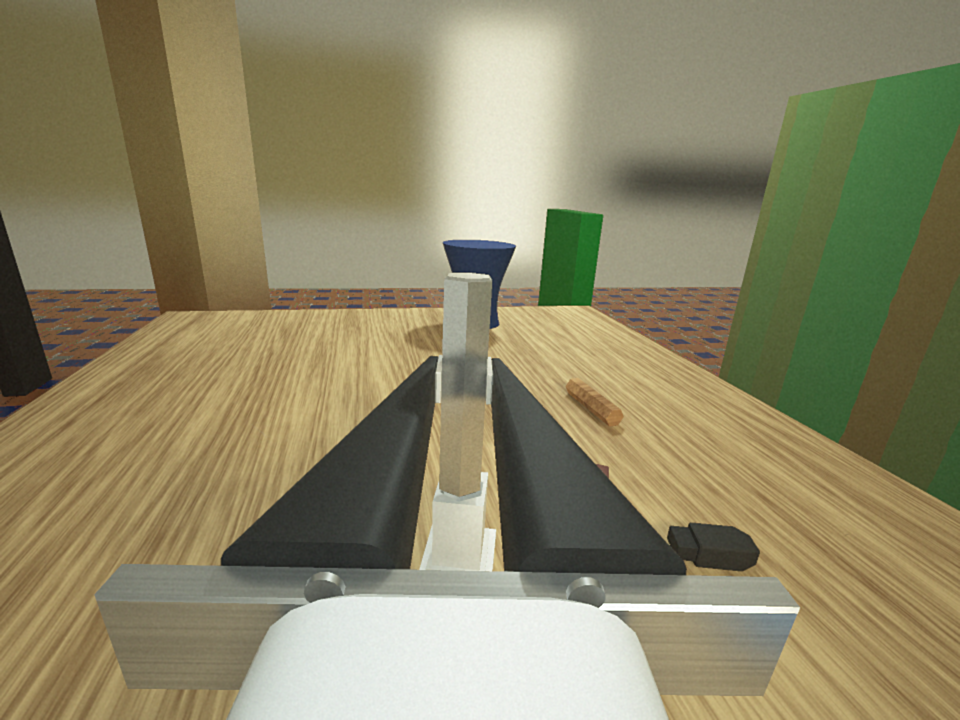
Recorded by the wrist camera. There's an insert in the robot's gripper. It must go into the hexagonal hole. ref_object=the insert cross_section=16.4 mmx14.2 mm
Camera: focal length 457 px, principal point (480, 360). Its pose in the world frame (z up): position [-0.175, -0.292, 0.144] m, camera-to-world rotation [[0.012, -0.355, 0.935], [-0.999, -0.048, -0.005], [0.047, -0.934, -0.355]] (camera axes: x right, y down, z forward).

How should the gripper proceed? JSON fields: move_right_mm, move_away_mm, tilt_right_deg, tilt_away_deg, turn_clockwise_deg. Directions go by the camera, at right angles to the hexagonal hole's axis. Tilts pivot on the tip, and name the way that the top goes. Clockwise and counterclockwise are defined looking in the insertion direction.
{"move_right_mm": 0.8, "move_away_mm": 4.5, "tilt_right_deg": 0, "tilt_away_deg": -3, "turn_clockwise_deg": 7}

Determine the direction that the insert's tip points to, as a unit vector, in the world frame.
[-0.06, 0.00, -1.00]

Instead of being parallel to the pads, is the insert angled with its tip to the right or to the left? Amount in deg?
0.3° left

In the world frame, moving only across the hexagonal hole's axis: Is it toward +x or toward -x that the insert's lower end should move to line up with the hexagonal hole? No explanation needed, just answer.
+x

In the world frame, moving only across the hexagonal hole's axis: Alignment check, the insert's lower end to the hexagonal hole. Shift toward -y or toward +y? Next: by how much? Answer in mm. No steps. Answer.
0.7 mm -y

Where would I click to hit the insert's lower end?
(459, 485)

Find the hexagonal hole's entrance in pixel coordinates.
(461, 486)

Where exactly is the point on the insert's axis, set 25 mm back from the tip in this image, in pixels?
(462, 420)

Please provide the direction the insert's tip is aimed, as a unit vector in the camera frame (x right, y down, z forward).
[-0.05, 0.95, 0.30]

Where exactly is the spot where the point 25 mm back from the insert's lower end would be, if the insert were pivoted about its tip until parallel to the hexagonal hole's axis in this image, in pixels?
(462, 422)

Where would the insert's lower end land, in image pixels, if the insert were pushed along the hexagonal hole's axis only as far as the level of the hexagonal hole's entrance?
(459, 493)

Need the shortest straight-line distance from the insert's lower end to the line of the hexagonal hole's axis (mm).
4.5
